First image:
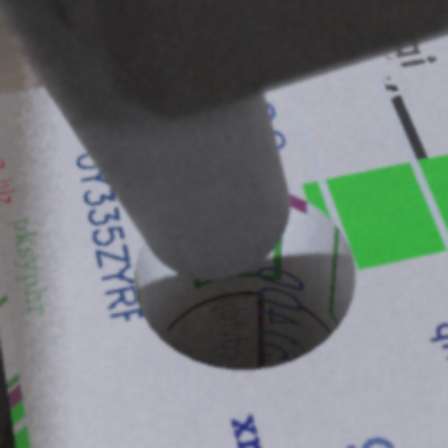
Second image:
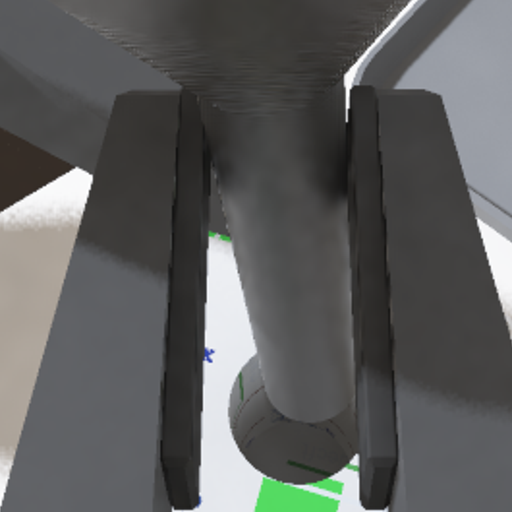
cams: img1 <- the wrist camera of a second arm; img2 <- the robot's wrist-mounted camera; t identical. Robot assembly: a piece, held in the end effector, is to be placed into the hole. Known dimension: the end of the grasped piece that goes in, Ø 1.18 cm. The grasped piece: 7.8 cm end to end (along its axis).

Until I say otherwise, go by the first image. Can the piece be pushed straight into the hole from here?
No. Tilt the piece's back end 9° to the right and 11° further from the camera, pivoting on its tip. Move the piece 1.7 mm to the right. Then slide it straight in.
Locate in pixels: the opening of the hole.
[245, 273]
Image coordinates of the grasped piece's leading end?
[215, 209]
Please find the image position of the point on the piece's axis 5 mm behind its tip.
[199, 172]
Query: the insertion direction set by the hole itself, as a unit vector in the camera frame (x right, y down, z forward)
[-0.01, 0.62, 0.79]
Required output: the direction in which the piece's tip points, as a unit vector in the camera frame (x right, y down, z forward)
[0.14, 0.45, 0.88]
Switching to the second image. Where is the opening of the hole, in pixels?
[298, 409]
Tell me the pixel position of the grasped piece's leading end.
[311, 378]
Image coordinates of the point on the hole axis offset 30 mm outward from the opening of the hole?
[302, 311]
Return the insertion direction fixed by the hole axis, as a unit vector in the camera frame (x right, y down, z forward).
[0.01, 0.58, 0.81]
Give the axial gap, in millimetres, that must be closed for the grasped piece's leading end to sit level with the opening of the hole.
6.5 mm
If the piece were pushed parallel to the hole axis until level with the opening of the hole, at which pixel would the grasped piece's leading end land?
[309, 396]
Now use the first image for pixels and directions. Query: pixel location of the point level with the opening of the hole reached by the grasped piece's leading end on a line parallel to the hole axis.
[218, 268]
